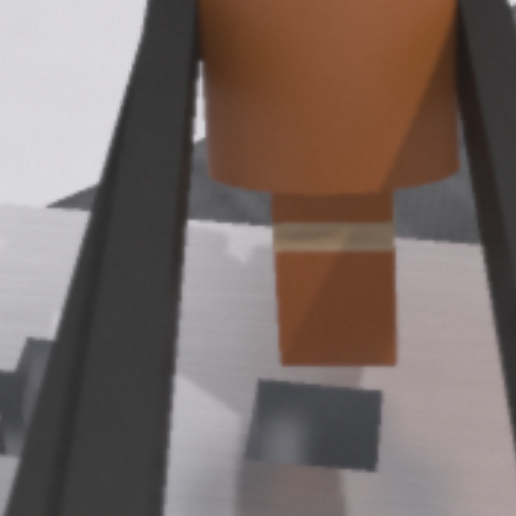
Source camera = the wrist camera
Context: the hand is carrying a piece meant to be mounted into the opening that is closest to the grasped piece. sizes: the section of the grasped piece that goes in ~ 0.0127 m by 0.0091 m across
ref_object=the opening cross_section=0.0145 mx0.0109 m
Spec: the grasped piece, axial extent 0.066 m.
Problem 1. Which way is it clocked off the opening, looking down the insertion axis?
Counterclockwise

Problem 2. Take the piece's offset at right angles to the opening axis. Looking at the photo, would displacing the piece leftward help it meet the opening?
Yes

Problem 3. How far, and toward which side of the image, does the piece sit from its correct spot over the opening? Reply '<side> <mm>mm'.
right 2.5mm

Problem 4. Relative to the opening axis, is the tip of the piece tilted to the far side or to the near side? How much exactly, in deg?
near side, 22°

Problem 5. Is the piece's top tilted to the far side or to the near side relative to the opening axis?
far side

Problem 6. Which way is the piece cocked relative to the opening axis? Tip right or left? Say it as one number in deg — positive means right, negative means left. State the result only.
4

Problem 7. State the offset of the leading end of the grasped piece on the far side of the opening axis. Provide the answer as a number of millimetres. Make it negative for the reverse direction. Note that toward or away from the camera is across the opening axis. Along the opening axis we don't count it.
4.6

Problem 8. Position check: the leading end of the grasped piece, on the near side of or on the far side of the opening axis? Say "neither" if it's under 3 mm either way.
far side

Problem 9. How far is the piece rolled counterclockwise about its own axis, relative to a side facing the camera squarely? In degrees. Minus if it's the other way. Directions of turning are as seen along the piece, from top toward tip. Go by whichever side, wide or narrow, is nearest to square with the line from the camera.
-4

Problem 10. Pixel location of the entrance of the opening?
[315, 423]

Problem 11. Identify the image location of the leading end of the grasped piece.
[340, 347]

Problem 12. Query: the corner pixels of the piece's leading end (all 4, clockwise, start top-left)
[289, 329], [394, 328], [394, 366], [283, 367]

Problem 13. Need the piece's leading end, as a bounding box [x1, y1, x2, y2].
[283, 328, 394, 367]

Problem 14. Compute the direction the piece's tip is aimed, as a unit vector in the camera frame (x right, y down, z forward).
[0.05, 0.97, 0.25]

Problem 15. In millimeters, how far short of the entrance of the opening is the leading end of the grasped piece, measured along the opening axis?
7.6 mm

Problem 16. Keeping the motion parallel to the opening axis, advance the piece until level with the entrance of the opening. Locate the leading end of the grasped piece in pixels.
[338, 391]

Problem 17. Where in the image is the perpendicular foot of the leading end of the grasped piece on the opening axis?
[316, 380]
